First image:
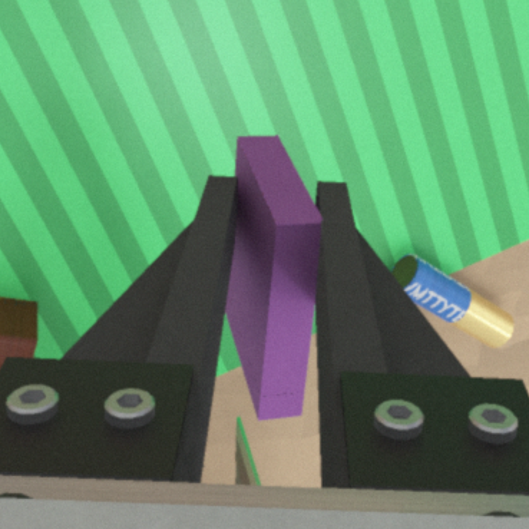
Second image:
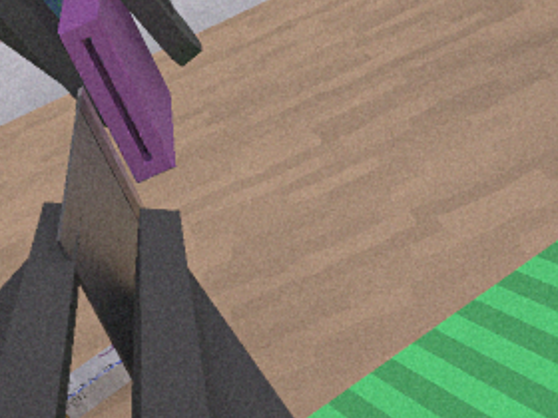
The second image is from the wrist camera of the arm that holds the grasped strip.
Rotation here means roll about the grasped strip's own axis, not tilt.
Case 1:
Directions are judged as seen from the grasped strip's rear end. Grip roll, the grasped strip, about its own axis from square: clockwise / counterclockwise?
counterclockwise
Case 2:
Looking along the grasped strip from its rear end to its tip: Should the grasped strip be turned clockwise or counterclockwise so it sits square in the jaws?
clockwise
